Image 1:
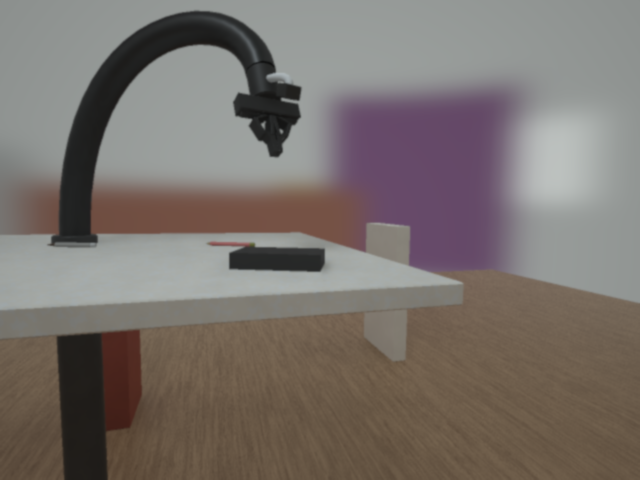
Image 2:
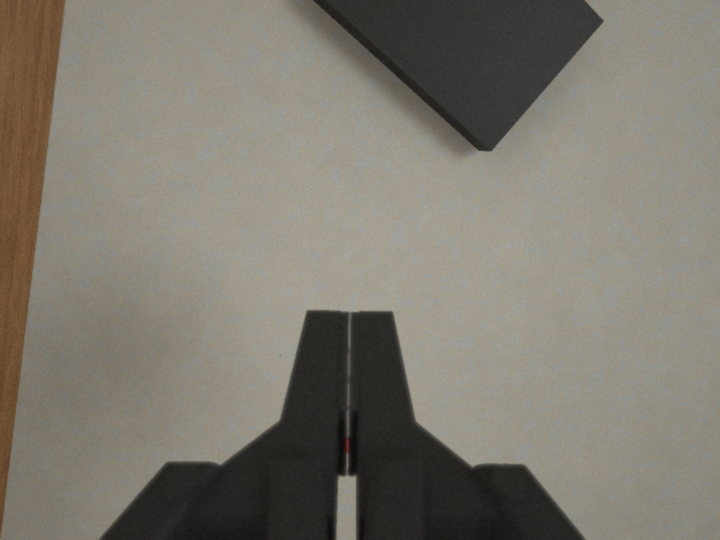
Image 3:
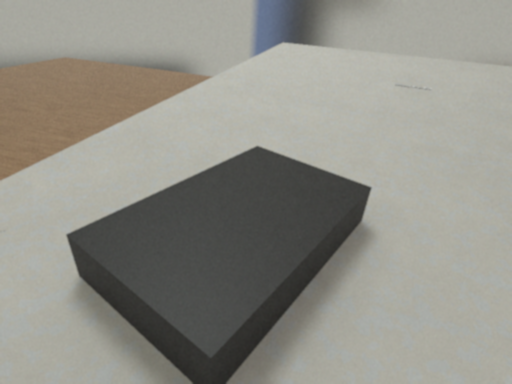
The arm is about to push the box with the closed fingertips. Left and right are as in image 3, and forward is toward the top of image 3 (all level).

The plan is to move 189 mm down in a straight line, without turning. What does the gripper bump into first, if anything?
The table
